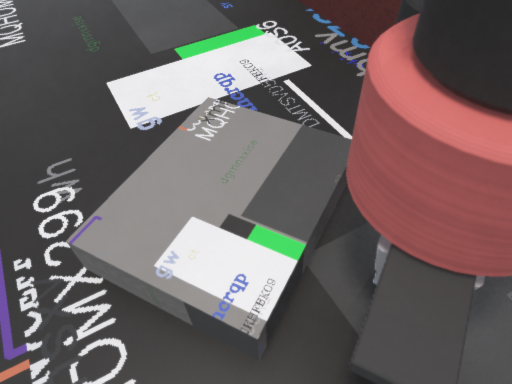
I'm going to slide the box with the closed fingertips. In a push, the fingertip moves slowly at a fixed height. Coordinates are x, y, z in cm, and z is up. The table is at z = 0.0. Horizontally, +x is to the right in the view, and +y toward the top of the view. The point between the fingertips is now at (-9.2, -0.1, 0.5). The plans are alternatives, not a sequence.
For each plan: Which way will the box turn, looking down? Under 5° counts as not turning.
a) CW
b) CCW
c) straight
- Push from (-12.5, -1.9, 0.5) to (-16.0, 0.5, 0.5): a
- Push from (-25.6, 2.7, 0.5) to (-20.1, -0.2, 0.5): b
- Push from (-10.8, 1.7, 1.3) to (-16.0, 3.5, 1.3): c
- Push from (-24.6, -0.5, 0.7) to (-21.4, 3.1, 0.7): a
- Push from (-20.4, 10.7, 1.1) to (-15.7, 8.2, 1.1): a
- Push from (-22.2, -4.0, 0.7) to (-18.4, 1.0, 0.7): c
